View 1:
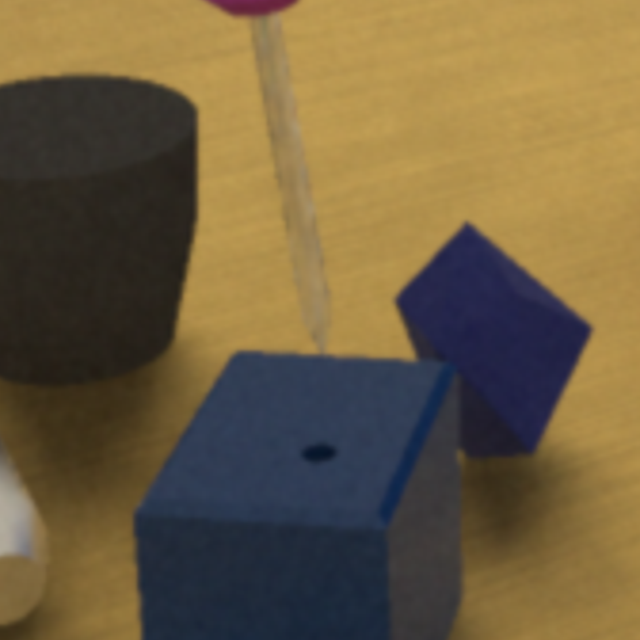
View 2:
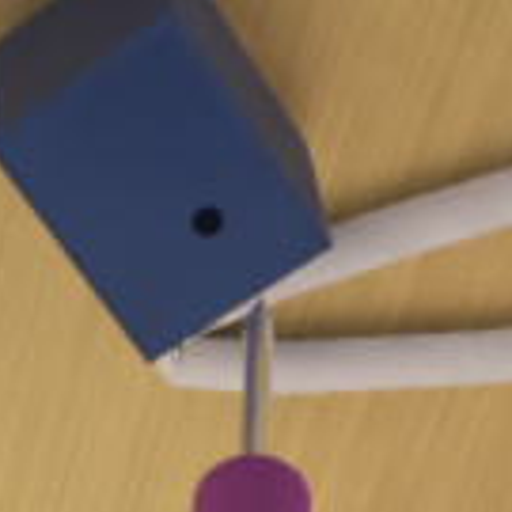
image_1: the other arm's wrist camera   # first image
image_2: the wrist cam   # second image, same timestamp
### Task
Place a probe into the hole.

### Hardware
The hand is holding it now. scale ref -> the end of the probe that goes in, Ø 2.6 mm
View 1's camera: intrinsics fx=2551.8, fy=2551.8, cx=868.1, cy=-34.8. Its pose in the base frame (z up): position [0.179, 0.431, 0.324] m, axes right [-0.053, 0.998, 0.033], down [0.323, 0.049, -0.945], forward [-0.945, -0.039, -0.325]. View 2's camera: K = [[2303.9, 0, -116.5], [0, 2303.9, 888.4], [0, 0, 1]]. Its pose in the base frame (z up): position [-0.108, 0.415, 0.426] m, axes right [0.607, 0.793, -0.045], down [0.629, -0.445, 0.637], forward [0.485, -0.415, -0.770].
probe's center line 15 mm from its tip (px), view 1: (296, 196)
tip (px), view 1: (324, 355)
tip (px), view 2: (260, 298)
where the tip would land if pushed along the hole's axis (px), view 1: (329, 480)

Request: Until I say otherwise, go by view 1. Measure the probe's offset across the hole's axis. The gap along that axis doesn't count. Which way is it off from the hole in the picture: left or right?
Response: Right
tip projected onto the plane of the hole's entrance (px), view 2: (250, 244)
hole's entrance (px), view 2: (208, 221)

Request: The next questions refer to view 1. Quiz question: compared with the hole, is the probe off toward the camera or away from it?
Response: Toward it
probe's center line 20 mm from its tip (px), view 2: (255, 412)
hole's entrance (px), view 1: (319, 453)
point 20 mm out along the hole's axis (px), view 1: (310, 249)
